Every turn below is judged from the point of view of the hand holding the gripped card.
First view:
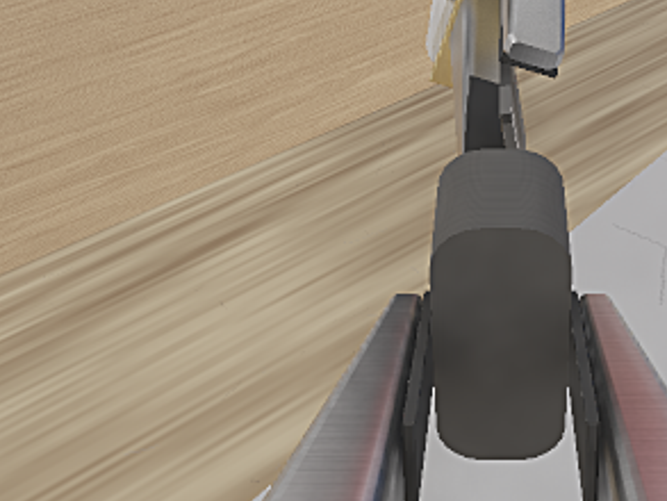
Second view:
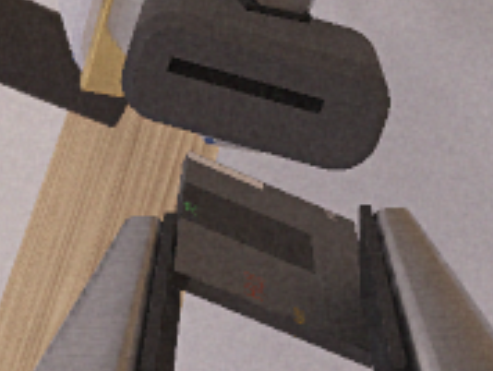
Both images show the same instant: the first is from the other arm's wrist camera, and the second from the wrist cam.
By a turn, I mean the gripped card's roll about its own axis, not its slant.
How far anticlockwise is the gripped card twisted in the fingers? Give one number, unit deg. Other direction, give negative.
-27
